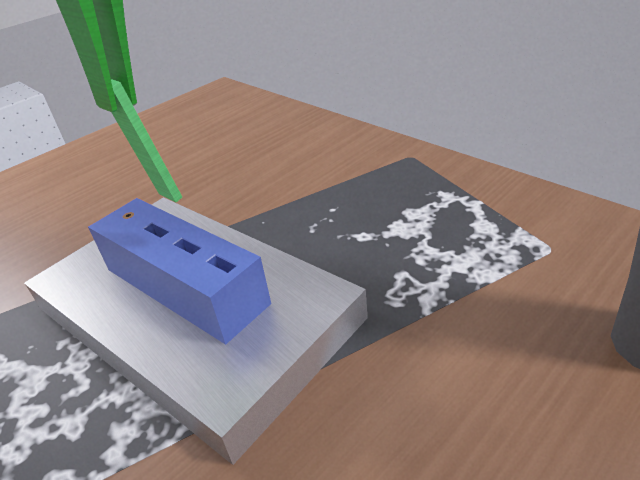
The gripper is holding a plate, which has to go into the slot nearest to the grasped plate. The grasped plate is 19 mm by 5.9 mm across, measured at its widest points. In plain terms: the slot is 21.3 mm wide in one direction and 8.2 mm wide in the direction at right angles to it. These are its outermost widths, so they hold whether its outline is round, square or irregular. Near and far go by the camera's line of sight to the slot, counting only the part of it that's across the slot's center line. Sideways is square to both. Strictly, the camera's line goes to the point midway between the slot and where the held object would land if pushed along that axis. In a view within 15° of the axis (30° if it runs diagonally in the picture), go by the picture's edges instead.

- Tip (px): (170, 195)
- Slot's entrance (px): (187, 245)
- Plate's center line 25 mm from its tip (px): (154, 166)
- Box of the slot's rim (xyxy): [173, 237, 201, 253]
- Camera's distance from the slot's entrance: 38.4 cm
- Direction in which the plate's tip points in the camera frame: [0.21, 0.68, 0.70]
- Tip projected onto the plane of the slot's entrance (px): (187, 245)
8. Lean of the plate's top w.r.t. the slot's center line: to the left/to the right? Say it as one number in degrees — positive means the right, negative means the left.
-9
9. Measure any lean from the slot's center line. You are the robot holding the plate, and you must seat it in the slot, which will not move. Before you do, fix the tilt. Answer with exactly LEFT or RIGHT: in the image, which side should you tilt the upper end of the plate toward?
RIGHT
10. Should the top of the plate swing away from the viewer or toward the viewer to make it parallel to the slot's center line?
Away
